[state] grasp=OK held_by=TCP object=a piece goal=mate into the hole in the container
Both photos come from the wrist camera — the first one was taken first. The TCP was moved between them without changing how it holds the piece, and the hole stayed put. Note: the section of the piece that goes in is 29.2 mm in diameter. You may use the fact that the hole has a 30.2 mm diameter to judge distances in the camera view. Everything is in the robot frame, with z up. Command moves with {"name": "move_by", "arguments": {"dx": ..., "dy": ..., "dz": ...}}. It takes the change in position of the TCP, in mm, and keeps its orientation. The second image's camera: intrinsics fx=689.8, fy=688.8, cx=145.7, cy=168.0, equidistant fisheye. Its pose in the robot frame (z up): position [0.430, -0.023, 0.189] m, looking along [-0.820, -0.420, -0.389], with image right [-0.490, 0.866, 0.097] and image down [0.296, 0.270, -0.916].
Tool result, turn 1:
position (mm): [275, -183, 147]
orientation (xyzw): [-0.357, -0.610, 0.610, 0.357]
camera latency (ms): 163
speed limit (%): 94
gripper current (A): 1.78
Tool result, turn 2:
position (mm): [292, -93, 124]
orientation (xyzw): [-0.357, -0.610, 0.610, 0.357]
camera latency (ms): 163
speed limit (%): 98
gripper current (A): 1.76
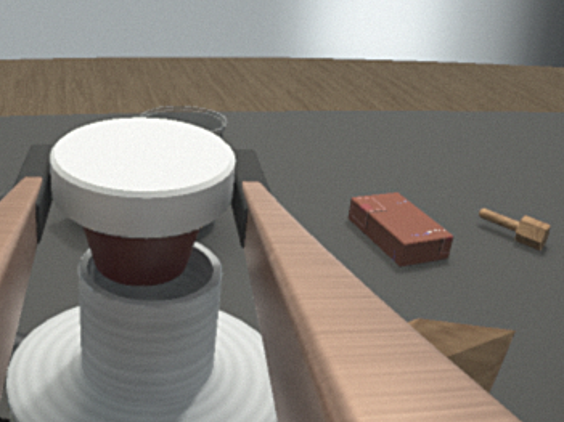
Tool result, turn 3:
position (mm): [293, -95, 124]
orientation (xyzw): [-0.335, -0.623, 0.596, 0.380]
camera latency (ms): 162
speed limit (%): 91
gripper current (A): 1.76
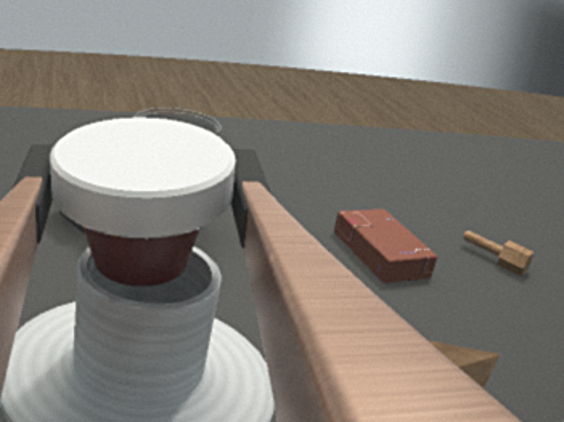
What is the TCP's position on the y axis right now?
-95

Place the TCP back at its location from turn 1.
{"name": "move_by", "arguments": {"dx": -18, "dy": -88, "dz": 23}}

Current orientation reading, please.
[-0.335, -0.623, 0.596, 0.380]
